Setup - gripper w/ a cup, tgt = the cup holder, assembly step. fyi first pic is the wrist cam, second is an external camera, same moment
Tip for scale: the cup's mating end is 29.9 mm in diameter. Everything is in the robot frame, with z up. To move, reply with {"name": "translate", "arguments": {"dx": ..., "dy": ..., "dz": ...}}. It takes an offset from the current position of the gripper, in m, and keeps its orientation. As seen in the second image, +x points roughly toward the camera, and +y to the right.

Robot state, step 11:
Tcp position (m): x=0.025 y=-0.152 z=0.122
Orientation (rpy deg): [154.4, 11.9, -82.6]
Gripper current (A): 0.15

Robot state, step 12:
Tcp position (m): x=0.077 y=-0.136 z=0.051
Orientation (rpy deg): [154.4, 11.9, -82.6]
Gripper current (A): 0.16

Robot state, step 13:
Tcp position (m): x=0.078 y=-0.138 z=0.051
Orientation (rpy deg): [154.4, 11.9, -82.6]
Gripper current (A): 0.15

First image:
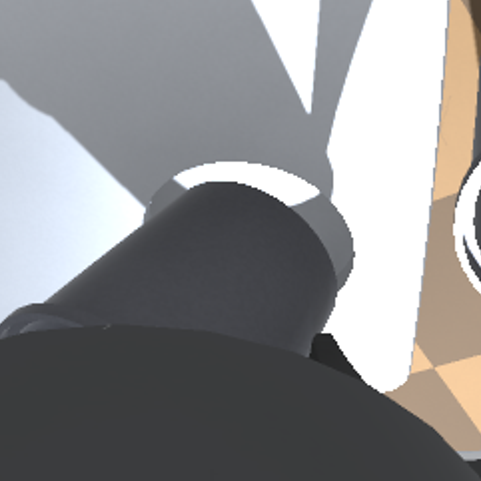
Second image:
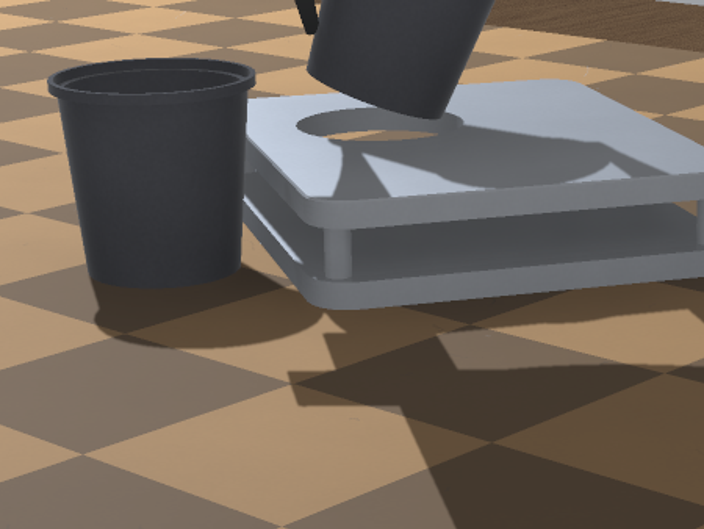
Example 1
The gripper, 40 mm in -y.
{"name": "translate", "arguments": {"dx": 0.000, "dy": -0.040, "dz": 0.000}}
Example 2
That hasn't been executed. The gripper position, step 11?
x=0.025 y=-0.152 z=0.122
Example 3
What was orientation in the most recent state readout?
[154.4, 11.9, -82.6]
